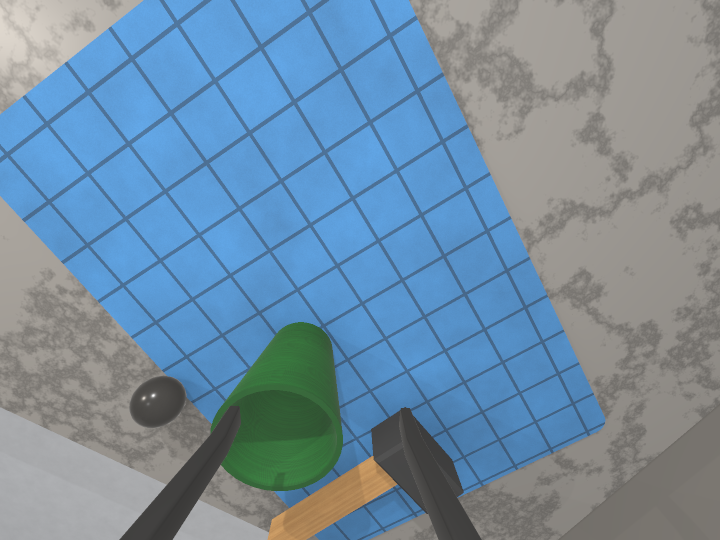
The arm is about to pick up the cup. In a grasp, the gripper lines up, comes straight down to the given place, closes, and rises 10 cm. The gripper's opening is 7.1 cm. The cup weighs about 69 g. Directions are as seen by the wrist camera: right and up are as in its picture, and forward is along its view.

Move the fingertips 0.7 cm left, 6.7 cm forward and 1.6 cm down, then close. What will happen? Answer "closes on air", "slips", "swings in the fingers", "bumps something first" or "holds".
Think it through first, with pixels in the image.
Open fingertips: [267, 393] and [376, 394]
Their height above the table: 7.2 cm
Way in: clear.
The fingers overlap it by 2.9 cm from their tips.
Width at the pads: 0.7 cm
Once gripped, the pads press on it about 10° from head-on.
Weight: about 69 g
Center of mass: [292, 384], 3.4 cm horizontally from the middle of where it's gripped
The pads can hold that.
Answer: holds
